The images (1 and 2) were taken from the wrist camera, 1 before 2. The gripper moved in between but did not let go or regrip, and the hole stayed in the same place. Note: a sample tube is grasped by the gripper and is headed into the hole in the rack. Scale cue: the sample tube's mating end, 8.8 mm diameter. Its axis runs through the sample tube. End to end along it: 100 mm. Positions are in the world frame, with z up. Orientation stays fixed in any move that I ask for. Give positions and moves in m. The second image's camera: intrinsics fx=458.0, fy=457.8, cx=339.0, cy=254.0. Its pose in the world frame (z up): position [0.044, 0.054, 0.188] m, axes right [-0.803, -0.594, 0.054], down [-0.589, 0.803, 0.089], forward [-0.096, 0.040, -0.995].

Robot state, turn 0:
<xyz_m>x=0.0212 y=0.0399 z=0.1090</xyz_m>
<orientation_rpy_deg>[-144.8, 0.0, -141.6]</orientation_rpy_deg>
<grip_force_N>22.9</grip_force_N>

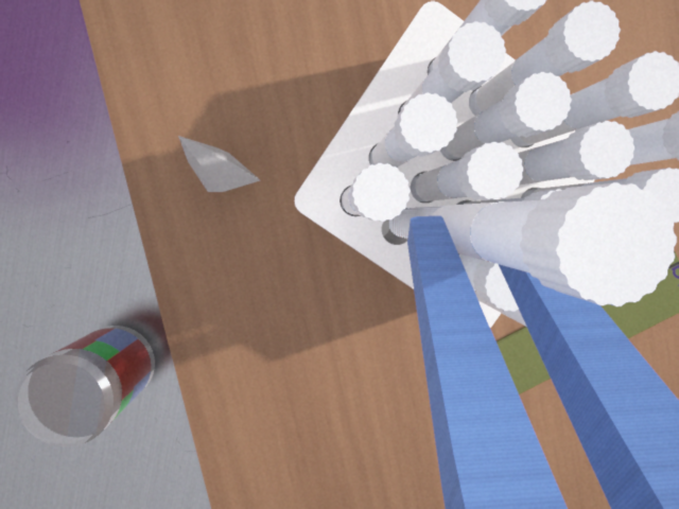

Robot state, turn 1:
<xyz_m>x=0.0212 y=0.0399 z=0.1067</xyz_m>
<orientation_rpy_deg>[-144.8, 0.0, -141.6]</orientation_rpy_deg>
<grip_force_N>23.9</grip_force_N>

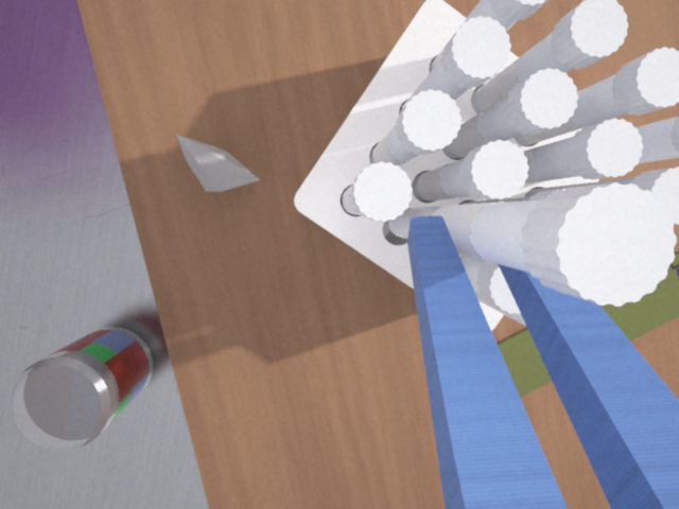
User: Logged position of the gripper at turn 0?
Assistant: x=0.0212 y=0.0399 z=0.1090
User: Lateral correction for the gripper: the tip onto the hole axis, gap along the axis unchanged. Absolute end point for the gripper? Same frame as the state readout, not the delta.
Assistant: x=0.0207 y=0.0421 z=0.1067
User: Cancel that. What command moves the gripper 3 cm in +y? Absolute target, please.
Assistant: x=0.0212 y=0.0699 z=0.1067
